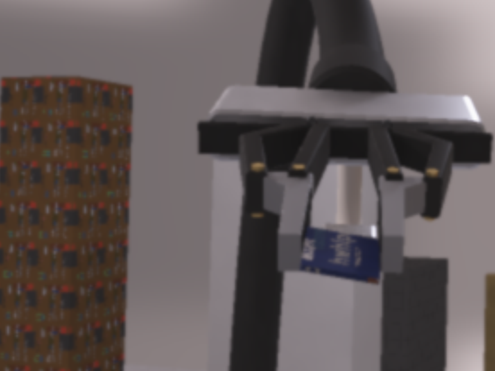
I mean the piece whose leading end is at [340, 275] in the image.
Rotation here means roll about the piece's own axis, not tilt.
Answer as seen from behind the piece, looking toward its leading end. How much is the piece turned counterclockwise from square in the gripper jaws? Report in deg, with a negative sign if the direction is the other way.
10.2
